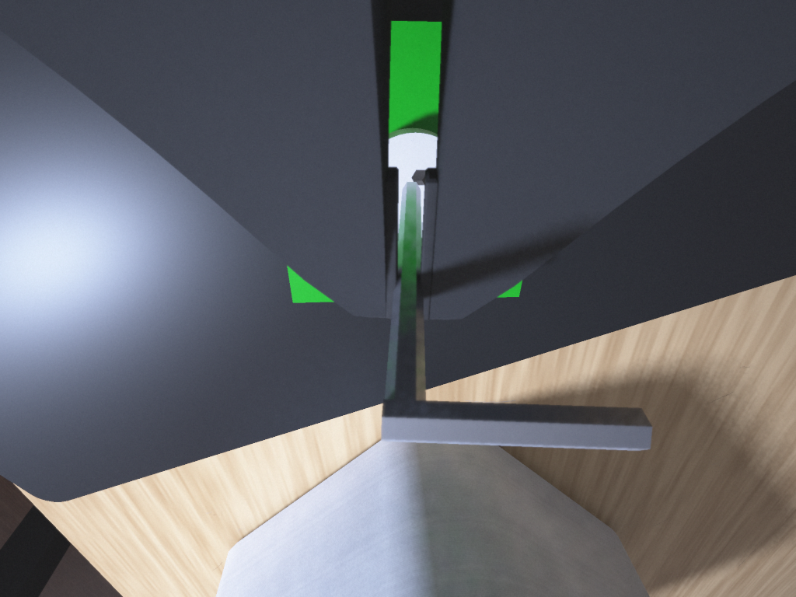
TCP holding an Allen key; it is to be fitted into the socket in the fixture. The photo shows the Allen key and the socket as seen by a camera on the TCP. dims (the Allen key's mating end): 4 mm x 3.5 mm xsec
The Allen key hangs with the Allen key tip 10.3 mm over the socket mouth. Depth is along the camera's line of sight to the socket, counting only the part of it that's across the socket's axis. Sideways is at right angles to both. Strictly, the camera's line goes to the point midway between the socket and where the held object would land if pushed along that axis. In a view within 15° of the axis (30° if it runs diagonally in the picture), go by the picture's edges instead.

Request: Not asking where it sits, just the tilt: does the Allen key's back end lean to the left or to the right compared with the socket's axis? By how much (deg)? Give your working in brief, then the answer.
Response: Tip at (411, 189)
50 mm back along its center line: (406, 341)
If it were straight, that would be at (454, 319)
The difference has a component of 52.8 px to the left
At about 8.87 px/mm, that's 52.8 / 8.87 = 6.0 mm
Its back end leans asin(6.0 / 50) = 7° that way, so its tip points to the right
Final answer: 7 deg left
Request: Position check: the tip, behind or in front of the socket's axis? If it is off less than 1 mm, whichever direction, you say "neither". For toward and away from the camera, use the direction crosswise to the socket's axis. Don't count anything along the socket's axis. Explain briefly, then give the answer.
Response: Tip at (411, 189), socket at (420, 177)
Gap along the axis ≈ 10.3 mm
Pushed straight in, it lands at (407, 177)
Its miss has a component of 5.7 px toward the viewer
Scale that way ≈ 4.15 px/mm
Offset = 5.7 / 4.15 = 1.4 mm
Final answer: In front
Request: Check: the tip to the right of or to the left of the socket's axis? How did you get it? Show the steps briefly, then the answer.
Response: Tip at (411, 189), socket at (420, 177)
Gap along the axis ≈ 10.3 mm
Pushed straight in, it lands at (407, 177)
Its miss has a component of 11.8 px to the left
Scale that way ≈ 4.19 px/mm
Offset = 11.8 / 4.19 = 2.8 mm
Final answer: Left
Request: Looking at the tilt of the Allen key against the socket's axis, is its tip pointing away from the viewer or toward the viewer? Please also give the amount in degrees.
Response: 1 deg toward
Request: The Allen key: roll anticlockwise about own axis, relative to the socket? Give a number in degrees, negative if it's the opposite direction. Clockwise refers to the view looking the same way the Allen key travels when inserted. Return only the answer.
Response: 0
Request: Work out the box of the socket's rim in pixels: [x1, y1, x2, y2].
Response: [411, 169, 428, 185]
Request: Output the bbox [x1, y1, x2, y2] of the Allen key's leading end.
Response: [402, 181, 420, 197]
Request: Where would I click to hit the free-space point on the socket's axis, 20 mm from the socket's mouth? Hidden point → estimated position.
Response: (431, 204)
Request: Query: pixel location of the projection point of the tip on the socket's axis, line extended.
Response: (425, 190)
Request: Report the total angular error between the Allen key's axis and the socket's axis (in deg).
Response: 7
